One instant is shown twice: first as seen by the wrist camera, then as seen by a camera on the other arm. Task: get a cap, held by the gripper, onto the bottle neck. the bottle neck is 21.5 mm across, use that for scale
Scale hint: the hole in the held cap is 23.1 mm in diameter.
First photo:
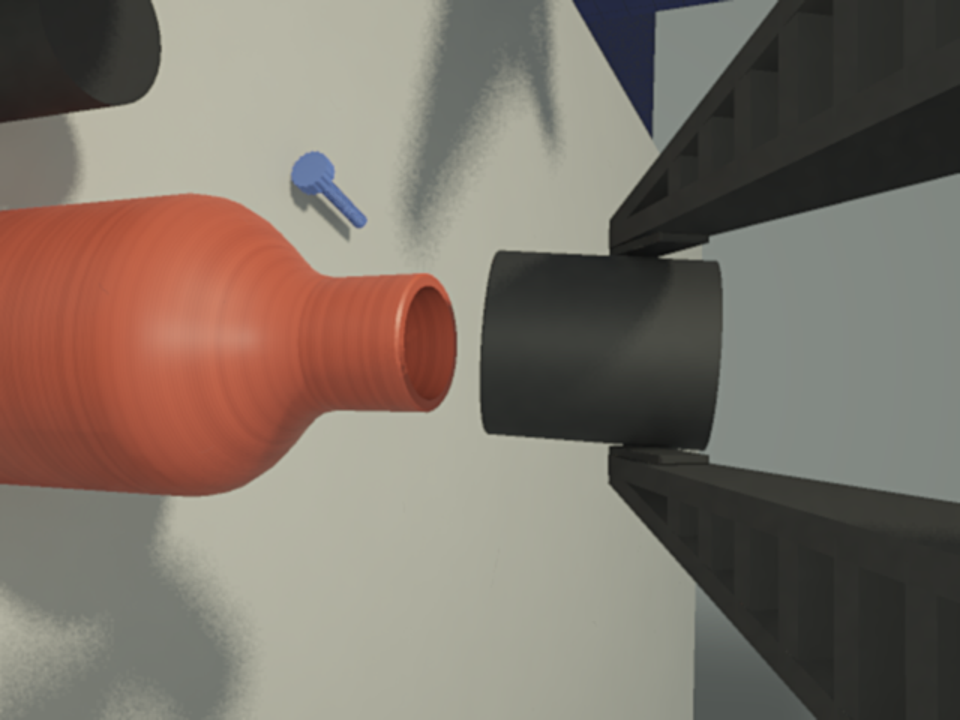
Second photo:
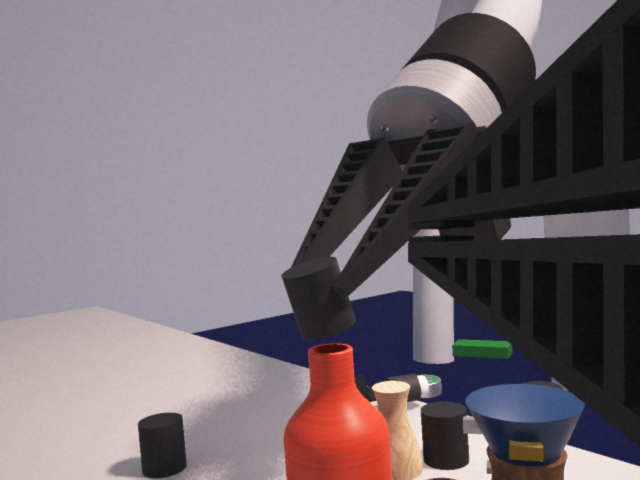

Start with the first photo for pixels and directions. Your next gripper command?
Tilt the cap's back end 4 degrees up in the image and 15 degrees closer to the camera, pivoting on its leading end. Then slide it straight on.
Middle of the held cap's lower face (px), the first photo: [492, 342]
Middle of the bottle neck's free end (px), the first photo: [430, 342]
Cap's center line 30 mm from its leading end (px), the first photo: [698, 355]
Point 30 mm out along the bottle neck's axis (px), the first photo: [622, 340]
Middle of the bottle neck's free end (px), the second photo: [330, 348]
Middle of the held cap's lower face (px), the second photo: [328, 327]
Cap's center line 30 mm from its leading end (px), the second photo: [309, 270]
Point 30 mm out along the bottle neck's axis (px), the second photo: [325, 287]
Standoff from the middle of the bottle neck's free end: 10.4 mm
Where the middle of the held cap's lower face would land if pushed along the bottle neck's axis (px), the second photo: [329, 348]
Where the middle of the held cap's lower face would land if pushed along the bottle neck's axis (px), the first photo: [430, 343]
